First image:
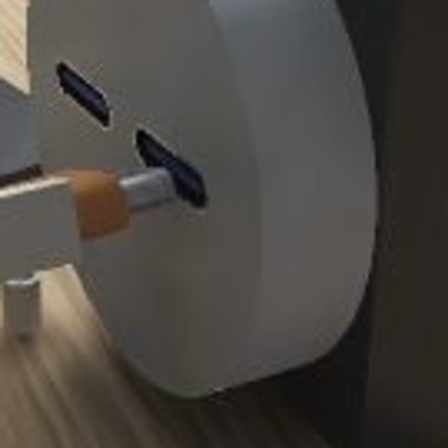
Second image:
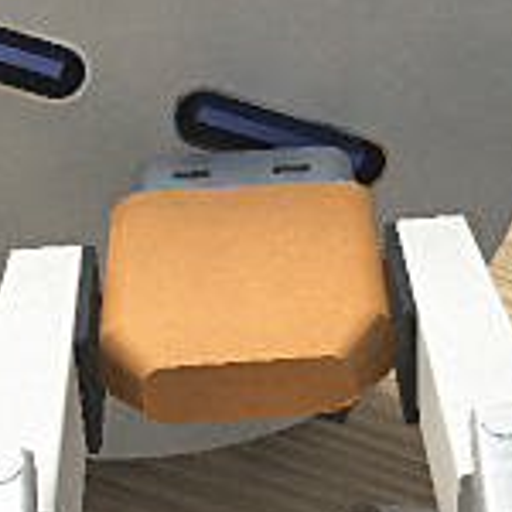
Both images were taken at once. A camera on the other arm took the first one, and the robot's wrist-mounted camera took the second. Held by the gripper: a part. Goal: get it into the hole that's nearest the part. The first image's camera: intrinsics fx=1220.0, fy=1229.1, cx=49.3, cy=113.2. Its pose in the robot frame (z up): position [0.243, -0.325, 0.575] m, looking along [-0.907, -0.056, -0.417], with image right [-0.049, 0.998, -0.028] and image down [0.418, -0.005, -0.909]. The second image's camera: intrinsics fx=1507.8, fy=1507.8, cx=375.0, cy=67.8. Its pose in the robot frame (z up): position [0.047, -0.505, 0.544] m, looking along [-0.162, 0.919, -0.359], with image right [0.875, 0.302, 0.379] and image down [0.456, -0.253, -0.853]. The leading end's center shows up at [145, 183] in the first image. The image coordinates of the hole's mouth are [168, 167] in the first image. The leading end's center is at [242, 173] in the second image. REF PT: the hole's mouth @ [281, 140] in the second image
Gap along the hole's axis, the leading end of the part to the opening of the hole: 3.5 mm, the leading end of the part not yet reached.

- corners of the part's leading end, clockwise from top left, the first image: [115, 164], [170, 167], [179, 203], [122, 196]
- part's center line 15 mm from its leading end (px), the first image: [84, 200]
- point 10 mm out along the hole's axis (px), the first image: [127, 176]
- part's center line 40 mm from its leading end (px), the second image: [247, 356]
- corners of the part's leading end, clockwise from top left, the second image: [130, 157], [350, 143], [351, 190], [135, 203]
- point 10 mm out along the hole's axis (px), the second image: [286, 175]
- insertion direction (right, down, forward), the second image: [-0.12, -0.43, 0.90]
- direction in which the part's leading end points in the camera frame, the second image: [-0.09, -0.47, 0.88]
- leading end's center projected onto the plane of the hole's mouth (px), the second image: [241, 161]
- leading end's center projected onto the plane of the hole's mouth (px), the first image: [159, 179]
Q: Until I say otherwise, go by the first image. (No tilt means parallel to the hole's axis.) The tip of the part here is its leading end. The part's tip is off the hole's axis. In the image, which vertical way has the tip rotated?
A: Up
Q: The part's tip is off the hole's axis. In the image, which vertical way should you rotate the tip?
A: Down
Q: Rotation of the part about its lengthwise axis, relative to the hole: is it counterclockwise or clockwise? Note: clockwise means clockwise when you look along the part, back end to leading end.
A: counterclockwise
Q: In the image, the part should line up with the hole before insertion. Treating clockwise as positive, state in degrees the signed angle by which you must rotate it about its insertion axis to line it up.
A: +24°
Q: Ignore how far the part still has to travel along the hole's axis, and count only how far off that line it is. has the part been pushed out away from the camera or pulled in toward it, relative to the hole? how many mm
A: pushed out away from the camera, 6 mm
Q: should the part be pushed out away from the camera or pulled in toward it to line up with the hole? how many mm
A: pulled in toward the camera, 6 mm
